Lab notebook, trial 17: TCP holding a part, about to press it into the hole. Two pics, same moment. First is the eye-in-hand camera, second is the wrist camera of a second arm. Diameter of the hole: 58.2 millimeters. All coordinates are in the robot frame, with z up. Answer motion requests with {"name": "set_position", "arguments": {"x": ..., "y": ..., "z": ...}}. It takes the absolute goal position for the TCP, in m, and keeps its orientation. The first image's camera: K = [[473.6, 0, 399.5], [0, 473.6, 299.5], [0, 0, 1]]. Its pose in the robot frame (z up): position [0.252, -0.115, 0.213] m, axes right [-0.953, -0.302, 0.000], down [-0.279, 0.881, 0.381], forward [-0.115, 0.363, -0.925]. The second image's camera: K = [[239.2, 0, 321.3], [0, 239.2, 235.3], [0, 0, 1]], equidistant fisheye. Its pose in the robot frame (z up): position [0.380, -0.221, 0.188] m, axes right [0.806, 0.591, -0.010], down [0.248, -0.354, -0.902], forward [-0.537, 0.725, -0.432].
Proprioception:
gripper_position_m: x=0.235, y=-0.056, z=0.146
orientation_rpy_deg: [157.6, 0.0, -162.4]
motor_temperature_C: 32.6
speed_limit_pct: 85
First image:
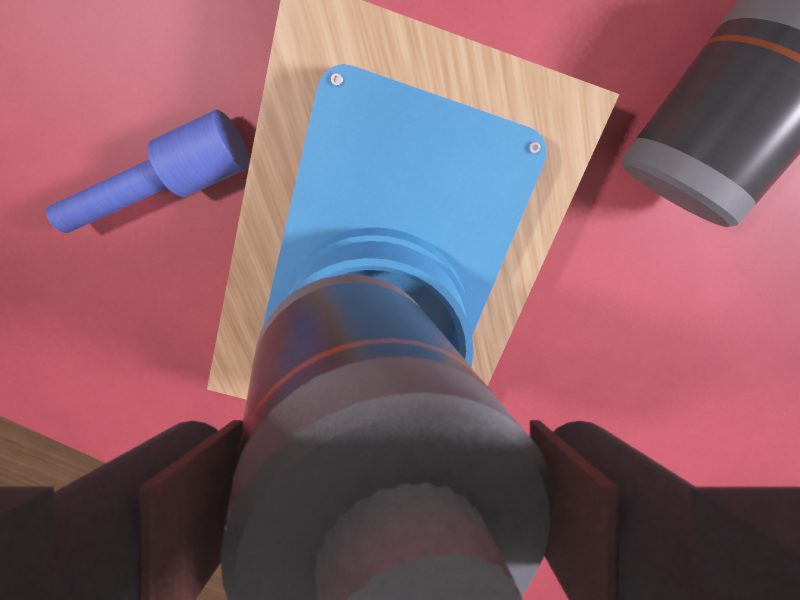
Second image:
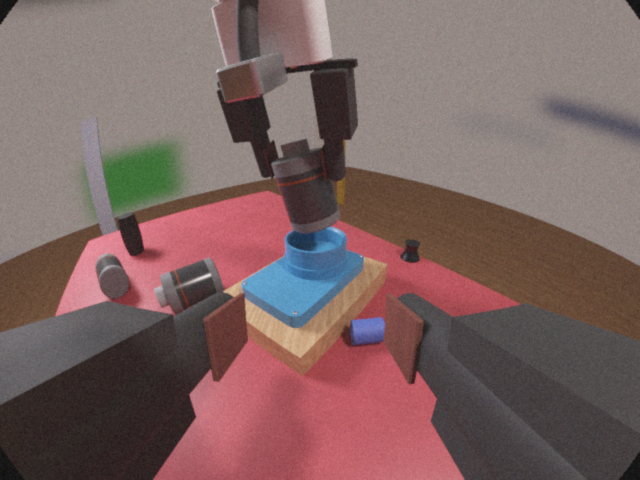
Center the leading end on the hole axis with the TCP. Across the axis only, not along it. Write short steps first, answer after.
Now at x=0.235, y=-0.056, z=0.146
Move by x=-0.009, y=0.009, z=0.000
x: 0.235 - 0.009 = 0.226
y: -0.056 + 0.009 = -0.047
z: 0.146 + 0.000 = 0.146
Answer: {"name": "set_position", "arguments": {"x": 0.226, "y": -0.047, "z": 0.146}}
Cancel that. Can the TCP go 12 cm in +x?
{"name": "set_position", "arguments": {"x": 0.355, "y": -0.056, "z": 0.146}}
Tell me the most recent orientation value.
[157.6, 0.0, -162.4]
